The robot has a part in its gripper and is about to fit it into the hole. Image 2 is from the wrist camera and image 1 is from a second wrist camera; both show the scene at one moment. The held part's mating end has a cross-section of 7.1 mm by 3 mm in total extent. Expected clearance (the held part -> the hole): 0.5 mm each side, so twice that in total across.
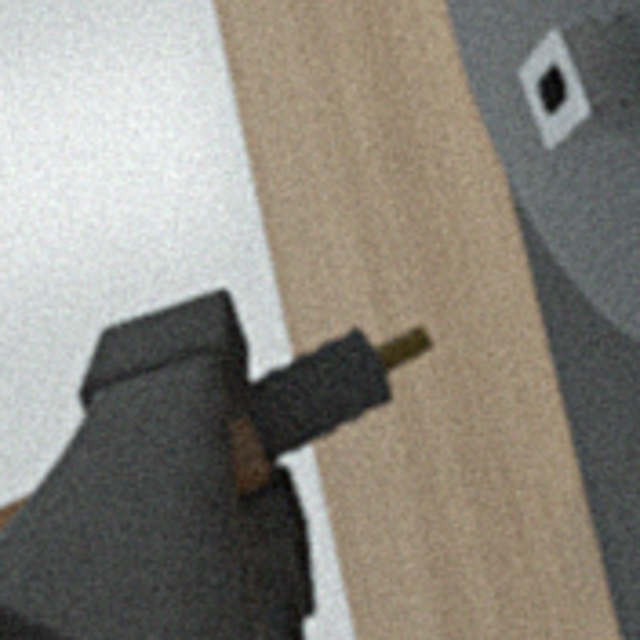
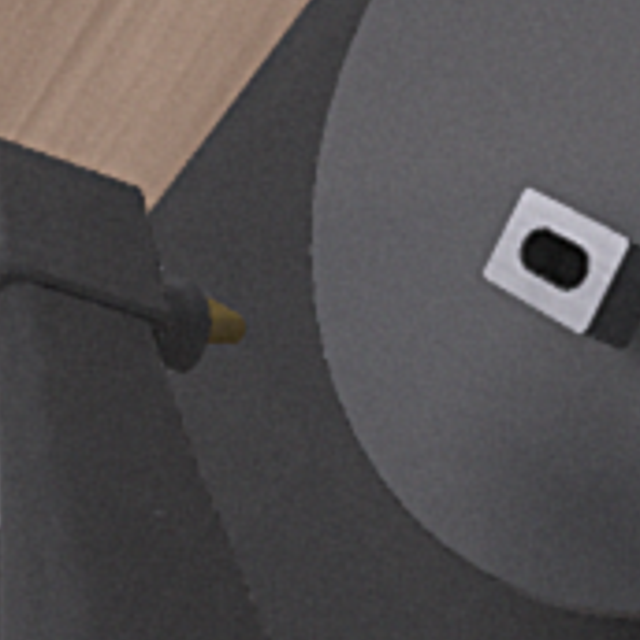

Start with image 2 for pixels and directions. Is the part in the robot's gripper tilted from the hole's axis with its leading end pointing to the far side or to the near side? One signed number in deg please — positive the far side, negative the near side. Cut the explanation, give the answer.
+3.5
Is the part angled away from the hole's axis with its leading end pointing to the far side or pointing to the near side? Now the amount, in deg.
3.5° to the far side
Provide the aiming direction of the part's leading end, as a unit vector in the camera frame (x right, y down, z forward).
[0.83, 0.04, 0.56]
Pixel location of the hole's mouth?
(554, 258)
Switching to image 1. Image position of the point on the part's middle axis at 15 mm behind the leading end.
(306, 398)
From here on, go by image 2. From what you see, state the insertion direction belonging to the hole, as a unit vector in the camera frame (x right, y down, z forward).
[0.81, 0.25, 0.54]
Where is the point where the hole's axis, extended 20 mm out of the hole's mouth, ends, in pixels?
(431, 201)
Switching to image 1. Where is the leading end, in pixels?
(420, 340)
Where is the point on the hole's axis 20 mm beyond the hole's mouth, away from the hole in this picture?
(380, 129)
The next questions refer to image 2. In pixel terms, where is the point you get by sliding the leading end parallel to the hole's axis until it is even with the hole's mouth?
(337, 357)
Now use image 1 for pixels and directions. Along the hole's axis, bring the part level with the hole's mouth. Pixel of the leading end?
(562, 302)
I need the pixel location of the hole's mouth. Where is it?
(552, 90)
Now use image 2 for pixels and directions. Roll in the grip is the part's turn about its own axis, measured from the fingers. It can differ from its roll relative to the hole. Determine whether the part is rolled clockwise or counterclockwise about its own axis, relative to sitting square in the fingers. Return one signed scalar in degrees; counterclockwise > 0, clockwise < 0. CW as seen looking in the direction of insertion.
+27.2
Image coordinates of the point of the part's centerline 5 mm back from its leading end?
(184, 320)
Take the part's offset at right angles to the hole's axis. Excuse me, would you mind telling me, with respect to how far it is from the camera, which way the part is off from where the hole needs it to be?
Too far from the camera
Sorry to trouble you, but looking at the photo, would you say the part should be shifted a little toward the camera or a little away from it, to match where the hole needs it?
toward
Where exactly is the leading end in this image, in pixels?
(222, 320)
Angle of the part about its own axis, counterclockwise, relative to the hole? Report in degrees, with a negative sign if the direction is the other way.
+3.0
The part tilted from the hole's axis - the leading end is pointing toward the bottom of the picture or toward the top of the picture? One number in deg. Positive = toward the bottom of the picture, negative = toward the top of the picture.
-11.8
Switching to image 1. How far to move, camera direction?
15.5 mm toward the camera.
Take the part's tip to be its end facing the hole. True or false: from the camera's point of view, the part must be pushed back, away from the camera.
False
